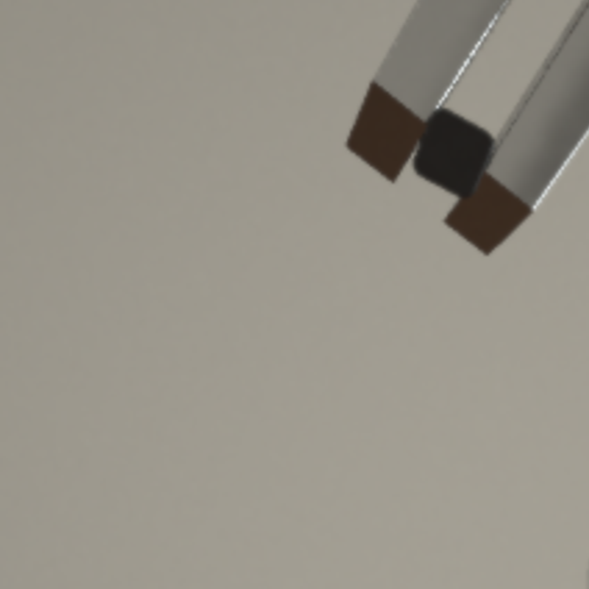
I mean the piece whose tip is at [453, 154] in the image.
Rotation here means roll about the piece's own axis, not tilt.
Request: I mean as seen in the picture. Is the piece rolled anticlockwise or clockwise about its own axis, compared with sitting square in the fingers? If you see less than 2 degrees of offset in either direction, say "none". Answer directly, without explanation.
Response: anticlockwise
